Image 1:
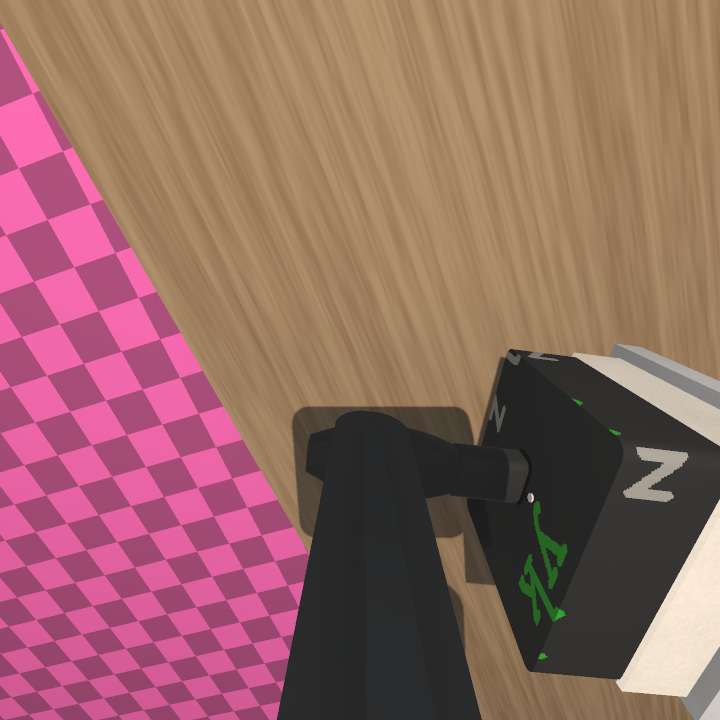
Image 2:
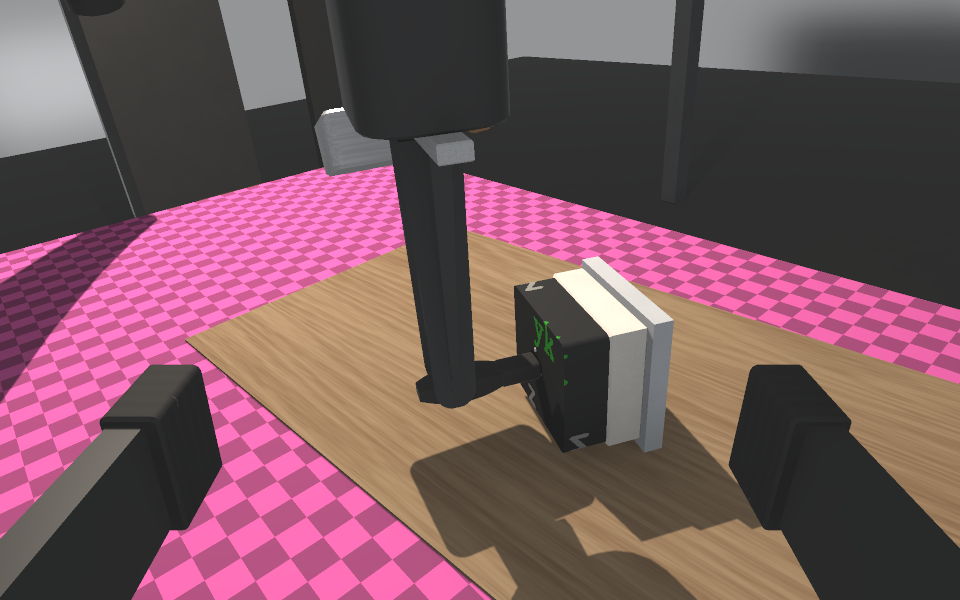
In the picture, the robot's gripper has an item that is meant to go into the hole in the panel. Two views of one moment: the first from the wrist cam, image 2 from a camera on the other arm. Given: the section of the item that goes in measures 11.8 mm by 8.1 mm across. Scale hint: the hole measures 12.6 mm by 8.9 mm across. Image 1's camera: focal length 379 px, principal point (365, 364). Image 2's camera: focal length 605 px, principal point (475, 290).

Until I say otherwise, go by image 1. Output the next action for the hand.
It's lined up and straight, so guide it straight in.

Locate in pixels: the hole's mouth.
(518, 476)

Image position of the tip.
(517, 476)

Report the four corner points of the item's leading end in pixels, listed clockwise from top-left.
(517, 448), (530, 466), (517, 505), (506, 485)

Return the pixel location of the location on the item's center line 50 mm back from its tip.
(316, 453)

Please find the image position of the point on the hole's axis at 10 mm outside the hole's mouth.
(478, 471)

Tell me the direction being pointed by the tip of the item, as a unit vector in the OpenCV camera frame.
[0.99, 0.12, 0.04]

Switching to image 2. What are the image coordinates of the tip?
(535, 364)

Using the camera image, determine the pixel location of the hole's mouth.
(536, 364)

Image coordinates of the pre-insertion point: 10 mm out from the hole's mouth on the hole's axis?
(514, 369)

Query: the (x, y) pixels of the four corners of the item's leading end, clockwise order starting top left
(530, 350), (540, 364), (540, 379), (531, 365)

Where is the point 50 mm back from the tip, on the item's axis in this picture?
(422, 391)

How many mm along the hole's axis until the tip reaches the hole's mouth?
0.2 mm

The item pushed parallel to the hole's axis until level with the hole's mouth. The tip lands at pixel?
(536, 364)

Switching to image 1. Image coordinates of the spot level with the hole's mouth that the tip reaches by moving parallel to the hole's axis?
(518, 476)
